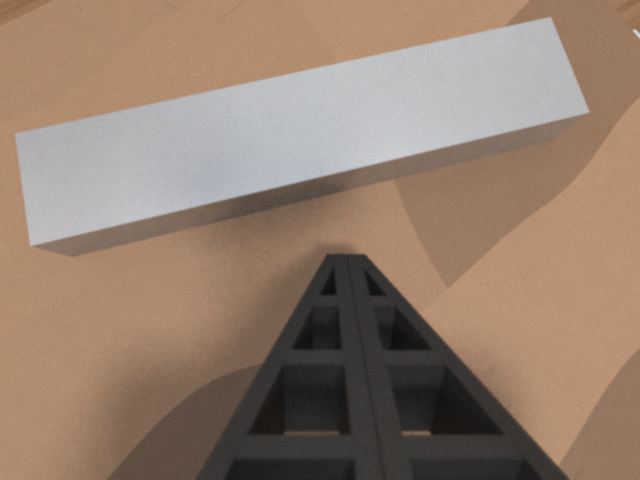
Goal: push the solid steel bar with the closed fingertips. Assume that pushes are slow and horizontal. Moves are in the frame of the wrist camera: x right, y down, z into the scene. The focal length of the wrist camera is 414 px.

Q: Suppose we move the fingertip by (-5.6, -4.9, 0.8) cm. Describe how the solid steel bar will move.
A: It slides, and turns clockwise by about 25° (seen from above).

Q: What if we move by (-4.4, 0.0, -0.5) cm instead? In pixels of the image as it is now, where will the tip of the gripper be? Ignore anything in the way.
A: (175, 275)

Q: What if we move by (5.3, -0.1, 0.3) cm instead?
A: (538, 267)

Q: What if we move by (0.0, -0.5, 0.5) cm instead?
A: (343, 253)
